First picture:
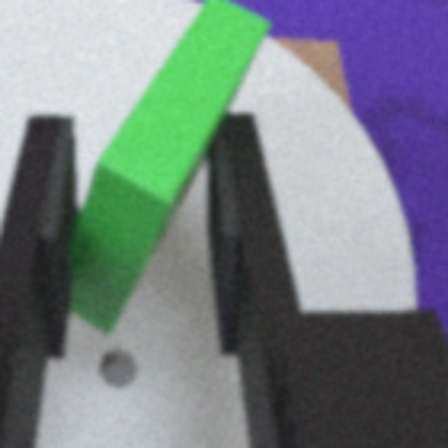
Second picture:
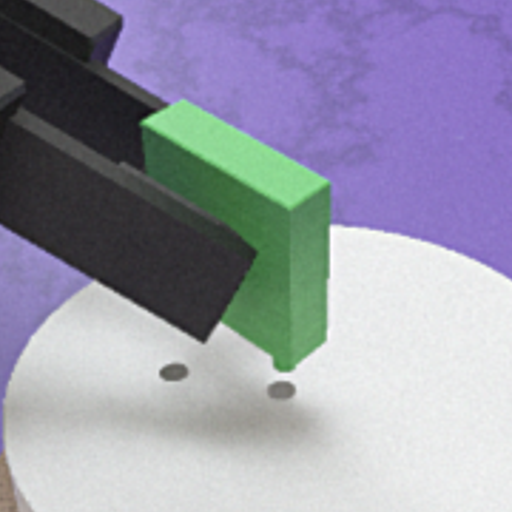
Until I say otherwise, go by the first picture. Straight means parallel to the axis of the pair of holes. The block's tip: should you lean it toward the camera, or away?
away
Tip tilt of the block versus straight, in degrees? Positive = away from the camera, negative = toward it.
-3°
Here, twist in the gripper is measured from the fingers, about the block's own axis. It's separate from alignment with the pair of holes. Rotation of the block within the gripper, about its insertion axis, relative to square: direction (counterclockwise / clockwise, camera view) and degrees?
clockwise, 27°
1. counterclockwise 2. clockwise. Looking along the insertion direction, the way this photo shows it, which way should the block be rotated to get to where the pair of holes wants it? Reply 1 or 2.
1
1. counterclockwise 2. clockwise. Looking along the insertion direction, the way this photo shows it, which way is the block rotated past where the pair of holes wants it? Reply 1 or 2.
2
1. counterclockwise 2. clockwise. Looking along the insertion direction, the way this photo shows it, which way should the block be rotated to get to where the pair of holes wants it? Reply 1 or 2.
1
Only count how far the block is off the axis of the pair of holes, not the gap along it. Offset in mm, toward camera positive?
-3.5 mm
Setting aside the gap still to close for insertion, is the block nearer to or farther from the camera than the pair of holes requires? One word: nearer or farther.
farther
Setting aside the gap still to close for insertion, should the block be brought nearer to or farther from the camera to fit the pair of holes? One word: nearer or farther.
nearer
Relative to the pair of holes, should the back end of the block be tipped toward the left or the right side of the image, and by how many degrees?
Toward the left side, 6 degrees
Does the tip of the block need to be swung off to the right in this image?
Yes.
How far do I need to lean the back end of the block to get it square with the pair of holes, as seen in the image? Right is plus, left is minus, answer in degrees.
-6°
